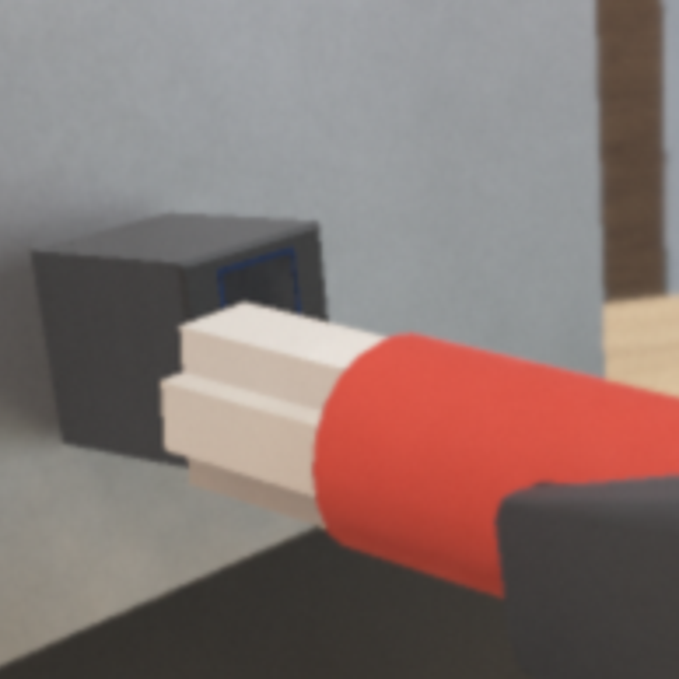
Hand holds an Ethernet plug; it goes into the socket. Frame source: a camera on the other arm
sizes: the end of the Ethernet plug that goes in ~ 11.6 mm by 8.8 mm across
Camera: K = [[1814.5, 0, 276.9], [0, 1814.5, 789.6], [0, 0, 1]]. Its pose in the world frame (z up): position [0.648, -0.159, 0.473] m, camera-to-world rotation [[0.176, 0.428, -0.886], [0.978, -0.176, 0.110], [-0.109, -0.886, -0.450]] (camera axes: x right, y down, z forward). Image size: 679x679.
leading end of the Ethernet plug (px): (214, 393)
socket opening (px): (265, 345)
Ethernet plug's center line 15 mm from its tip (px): (377, 440)
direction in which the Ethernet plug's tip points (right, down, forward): [-0.75, -0.33, 0.57]
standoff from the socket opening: 2.4 mm
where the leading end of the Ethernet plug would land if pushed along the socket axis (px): (192, 390)
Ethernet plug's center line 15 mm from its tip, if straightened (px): (368, 416)
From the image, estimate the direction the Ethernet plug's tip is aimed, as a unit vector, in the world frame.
[-0.78, -0.62, 0.12]
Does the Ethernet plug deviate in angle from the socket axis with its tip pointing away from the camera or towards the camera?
towards
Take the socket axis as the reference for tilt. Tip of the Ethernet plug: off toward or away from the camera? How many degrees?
Toward, 5°
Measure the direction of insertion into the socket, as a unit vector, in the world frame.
[-0.82, -0.58, 0.00]
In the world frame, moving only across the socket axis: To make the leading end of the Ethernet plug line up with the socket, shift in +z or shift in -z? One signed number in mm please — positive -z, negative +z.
-1.3
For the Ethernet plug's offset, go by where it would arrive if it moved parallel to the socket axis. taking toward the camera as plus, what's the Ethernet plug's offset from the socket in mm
+6.9 mm
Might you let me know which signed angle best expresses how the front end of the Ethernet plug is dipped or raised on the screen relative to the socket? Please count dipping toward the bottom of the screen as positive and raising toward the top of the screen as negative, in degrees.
-6°
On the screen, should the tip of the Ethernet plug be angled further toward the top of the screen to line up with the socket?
No
